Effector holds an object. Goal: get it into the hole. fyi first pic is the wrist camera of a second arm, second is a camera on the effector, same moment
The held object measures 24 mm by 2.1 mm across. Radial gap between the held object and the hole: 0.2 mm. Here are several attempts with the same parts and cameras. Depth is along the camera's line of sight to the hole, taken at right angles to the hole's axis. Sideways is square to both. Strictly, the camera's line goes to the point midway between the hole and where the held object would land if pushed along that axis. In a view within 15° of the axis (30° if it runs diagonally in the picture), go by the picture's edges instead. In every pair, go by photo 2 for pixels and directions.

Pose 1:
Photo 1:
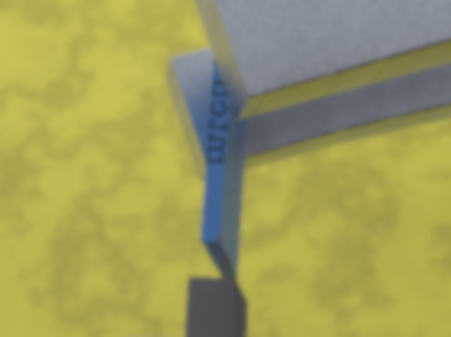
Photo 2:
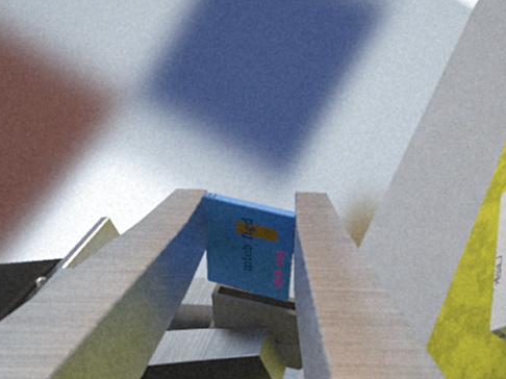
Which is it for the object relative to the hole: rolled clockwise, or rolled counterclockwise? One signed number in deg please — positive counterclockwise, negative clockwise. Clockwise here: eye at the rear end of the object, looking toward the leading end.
-1

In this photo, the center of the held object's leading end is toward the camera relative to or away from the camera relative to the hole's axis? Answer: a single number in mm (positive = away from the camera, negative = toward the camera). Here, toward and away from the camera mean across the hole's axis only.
1.0

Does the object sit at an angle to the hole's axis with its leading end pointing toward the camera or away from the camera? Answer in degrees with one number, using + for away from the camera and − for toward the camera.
2
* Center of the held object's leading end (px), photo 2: (248, 288)
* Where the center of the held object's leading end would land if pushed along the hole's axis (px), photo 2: (248, 295)

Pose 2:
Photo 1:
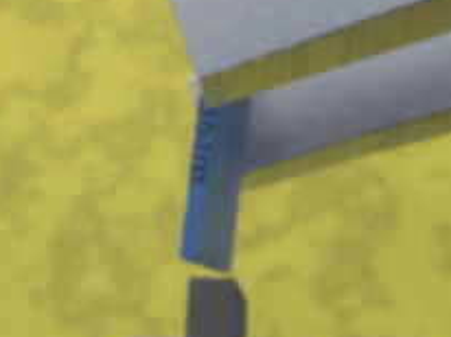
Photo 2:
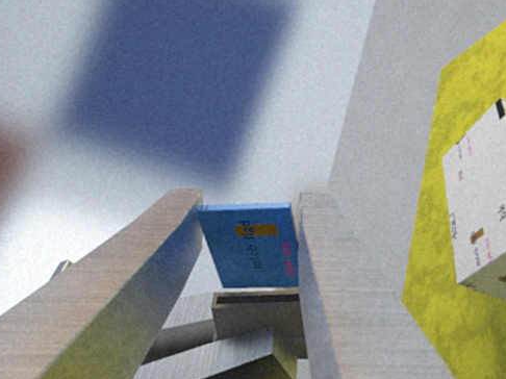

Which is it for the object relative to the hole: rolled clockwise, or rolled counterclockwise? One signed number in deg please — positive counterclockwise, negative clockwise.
-5

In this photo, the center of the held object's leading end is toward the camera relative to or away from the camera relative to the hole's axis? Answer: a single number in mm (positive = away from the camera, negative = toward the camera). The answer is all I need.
1.7

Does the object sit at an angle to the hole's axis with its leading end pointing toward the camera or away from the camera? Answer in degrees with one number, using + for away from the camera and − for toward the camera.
4
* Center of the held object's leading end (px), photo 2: (263, 285)
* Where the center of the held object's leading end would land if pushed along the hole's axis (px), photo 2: (264, 292)

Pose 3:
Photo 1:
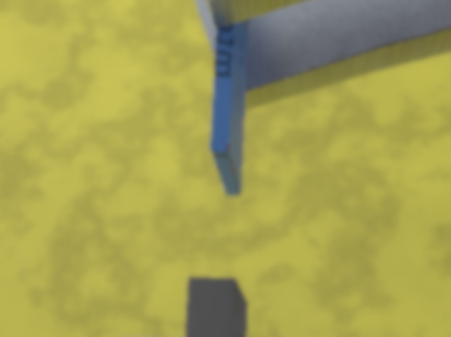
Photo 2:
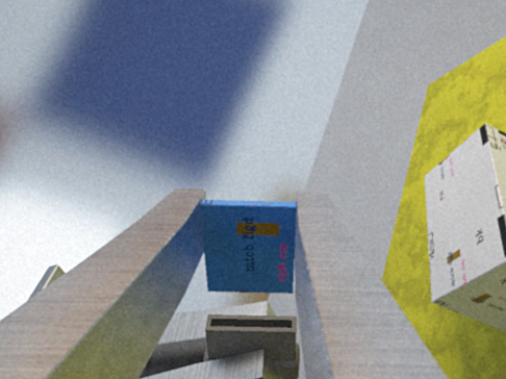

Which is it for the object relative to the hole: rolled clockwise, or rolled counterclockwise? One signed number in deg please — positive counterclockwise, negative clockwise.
0

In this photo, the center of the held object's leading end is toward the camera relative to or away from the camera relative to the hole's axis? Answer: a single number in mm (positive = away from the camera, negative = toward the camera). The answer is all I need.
0.0

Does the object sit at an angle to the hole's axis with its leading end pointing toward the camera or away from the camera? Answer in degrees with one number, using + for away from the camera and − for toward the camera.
0
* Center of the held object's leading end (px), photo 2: (250, 289)
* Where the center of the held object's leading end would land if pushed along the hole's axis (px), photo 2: (251, 323)

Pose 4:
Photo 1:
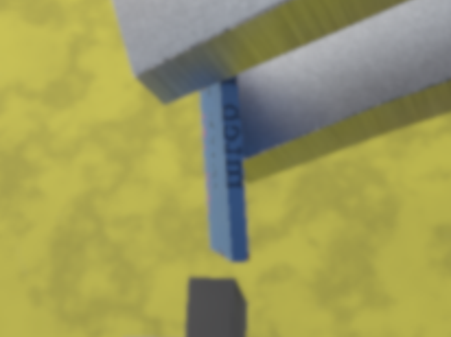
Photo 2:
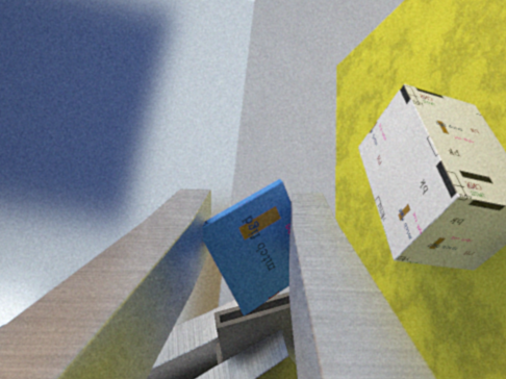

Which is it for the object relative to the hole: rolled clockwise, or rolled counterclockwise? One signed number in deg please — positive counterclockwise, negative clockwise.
11

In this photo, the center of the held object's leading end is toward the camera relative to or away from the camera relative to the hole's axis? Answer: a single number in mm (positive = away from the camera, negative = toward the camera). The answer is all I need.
0.6

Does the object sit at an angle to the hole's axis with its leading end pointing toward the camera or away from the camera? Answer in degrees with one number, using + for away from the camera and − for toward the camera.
-4
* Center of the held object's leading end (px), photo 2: (280, 289)
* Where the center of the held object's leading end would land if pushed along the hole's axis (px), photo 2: (281, 302)

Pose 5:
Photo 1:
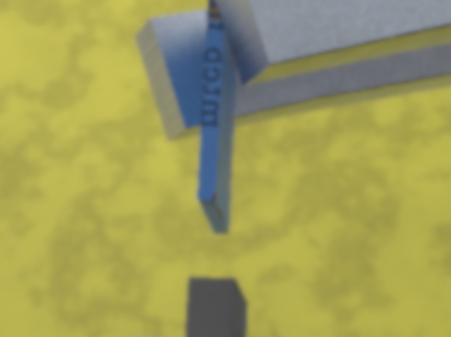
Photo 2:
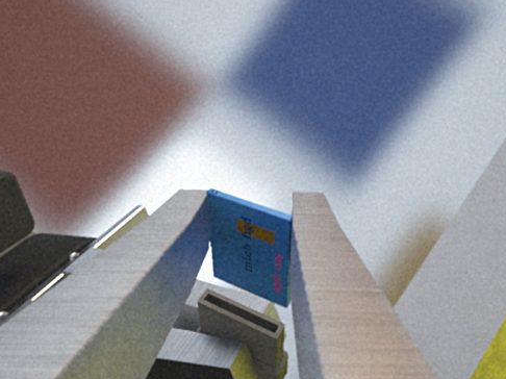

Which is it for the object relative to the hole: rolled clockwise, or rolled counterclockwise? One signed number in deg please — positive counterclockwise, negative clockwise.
0

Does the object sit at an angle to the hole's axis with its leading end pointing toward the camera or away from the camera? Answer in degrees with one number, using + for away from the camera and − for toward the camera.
0
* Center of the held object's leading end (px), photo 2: (250, 289)
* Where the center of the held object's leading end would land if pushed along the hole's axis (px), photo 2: (250, 311)

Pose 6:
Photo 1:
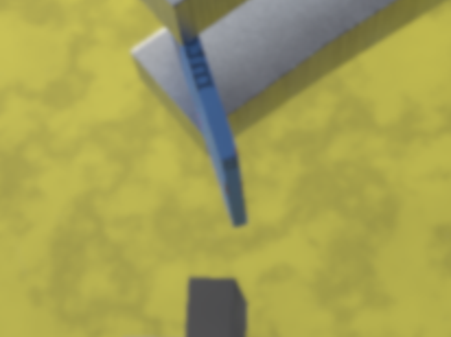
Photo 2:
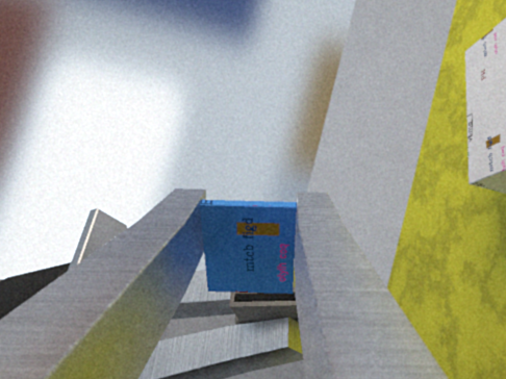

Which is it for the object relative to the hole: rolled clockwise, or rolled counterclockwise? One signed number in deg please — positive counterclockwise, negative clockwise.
1

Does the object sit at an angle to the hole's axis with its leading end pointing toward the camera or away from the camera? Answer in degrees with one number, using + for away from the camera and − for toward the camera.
-14
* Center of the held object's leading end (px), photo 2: (250, 289)
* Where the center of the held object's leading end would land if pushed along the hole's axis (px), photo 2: (257, 302)
